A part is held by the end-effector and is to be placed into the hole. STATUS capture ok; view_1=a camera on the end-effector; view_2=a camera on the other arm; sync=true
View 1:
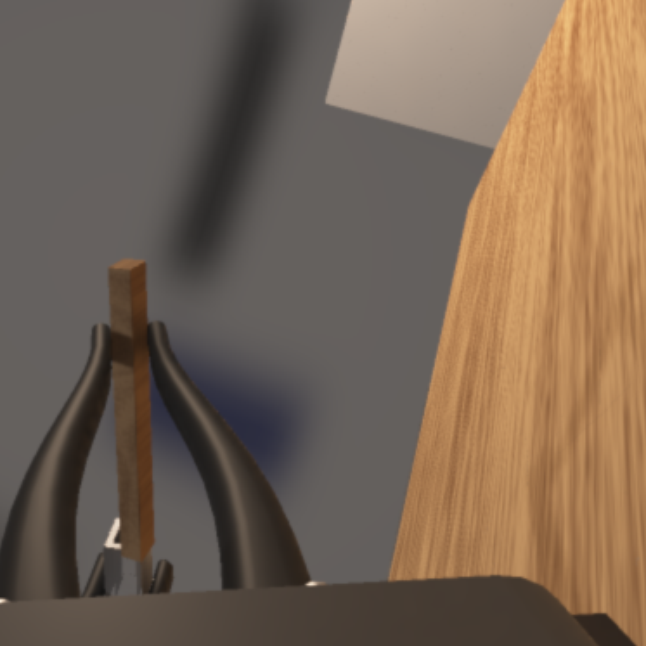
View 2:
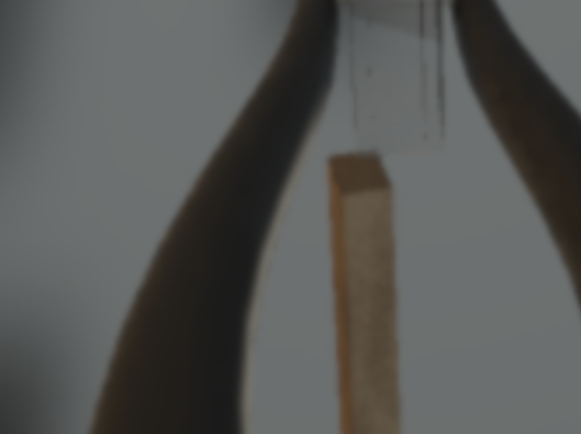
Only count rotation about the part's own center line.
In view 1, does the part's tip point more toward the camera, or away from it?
Away
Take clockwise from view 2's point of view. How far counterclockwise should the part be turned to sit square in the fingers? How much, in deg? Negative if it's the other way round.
-28
